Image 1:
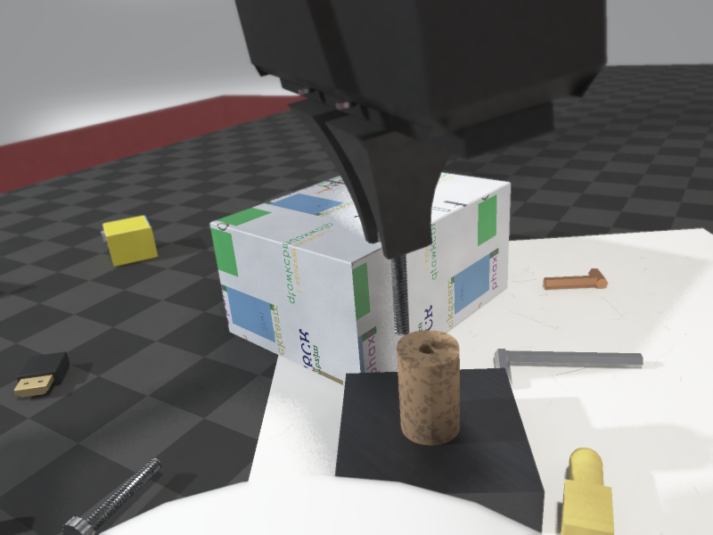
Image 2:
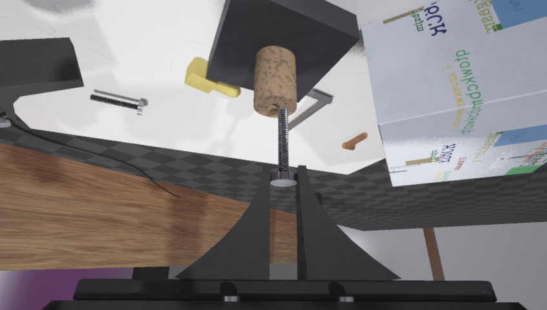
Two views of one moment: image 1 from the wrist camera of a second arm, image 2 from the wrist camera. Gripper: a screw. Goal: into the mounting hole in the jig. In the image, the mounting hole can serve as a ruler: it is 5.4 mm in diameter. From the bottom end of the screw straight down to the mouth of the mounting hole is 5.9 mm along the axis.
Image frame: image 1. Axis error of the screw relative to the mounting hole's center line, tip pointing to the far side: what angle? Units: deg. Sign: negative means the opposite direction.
0

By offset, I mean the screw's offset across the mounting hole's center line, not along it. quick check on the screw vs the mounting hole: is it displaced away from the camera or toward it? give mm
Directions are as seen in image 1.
away from the camera, 1 mm

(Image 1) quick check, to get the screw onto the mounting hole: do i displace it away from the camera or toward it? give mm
toward the camera, 1 mm
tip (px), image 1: [402, 332]
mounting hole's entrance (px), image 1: [428, 348]
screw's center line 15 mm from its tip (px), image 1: [400, 290]
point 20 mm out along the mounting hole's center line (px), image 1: [426, 293]
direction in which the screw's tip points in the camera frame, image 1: [0.08, 0.91, 0.40]
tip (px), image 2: [283, 109]
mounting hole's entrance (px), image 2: [273, 107]
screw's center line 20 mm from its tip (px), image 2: [283, 148]
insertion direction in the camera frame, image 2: [0.01, -0.93, 0.37]
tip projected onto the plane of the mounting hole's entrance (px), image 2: [282, 99]
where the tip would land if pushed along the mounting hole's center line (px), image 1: [402, 347]

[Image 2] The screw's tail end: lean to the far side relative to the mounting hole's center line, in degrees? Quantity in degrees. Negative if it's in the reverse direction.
0

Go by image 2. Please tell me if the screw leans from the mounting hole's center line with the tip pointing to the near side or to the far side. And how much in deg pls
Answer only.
0°
